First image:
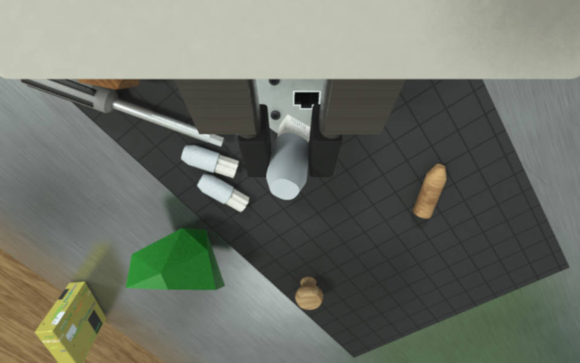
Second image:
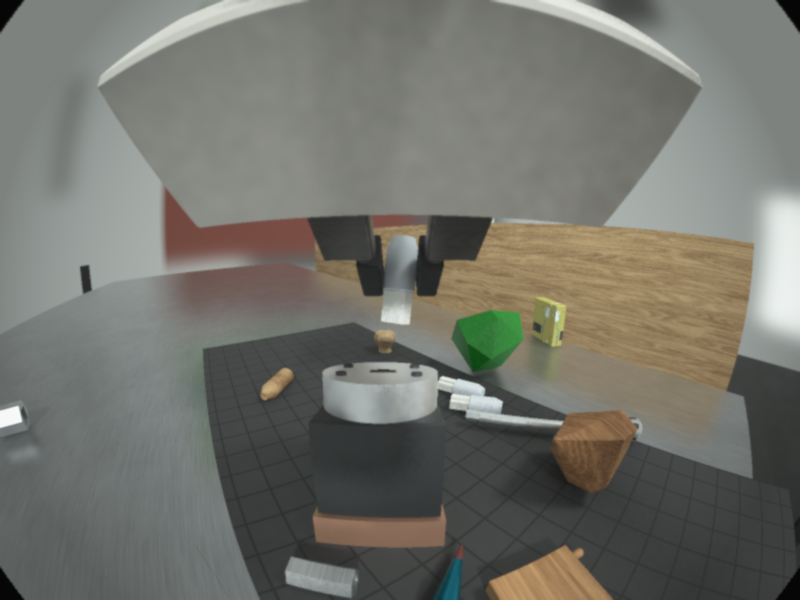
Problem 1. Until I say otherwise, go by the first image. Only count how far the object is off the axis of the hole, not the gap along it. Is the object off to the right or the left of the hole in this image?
The left
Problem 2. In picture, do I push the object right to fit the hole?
Yes
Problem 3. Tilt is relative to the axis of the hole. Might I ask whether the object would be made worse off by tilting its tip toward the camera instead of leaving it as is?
No
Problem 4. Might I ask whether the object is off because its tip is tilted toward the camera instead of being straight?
No
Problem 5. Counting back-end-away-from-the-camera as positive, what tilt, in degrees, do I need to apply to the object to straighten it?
3 degrees
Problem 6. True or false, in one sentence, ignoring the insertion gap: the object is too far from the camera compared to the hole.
False, it is not too far from the camera.
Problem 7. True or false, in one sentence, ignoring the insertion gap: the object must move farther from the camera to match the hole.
True, it must move farther from the camera.
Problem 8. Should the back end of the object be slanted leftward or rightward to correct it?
It should be slanted rightward.
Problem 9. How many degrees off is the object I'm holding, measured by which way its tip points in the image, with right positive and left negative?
6°
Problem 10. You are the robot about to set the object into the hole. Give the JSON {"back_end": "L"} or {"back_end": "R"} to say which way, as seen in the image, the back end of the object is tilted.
{"back_end": "L"}
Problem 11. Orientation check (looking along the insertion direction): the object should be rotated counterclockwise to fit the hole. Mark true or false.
True
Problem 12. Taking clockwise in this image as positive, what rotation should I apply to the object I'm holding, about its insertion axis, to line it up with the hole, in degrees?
-31°
